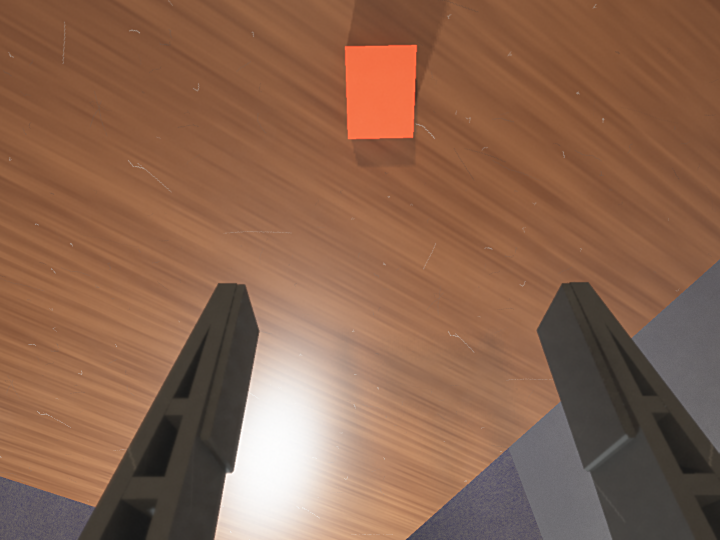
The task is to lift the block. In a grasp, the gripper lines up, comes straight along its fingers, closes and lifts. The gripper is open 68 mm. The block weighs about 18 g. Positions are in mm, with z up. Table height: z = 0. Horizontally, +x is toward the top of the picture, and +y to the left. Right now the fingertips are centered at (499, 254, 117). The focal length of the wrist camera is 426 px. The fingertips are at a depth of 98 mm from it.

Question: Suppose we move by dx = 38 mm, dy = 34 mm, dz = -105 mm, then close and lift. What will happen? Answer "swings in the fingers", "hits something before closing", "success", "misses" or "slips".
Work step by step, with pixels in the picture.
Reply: Open fingertips: (213, 89) and (380, 89)
Their height above the table: 12 mm
Way in: a finger hits the block at (393, 128).
Answer: hits something before closing

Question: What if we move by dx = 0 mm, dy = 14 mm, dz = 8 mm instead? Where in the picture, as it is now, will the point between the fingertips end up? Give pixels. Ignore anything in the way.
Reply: (339, 328)

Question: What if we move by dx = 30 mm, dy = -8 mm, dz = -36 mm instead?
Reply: (422, 142)

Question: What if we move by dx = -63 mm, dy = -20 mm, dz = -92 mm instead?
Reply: (418, 314)

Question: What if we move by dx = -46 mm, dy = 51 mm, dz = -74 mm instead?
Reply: (262, 306)

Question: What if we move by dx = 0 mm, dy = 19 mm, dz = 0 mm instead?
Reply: (316, 308)

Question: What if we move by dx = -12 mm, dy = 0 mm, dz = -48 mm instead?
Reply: (386, 259)

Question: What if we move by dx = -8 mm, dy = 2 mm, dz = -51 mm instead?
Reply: (380, 246)

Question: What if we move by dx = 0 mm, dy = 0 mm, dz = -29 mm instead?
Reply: (391, 254)
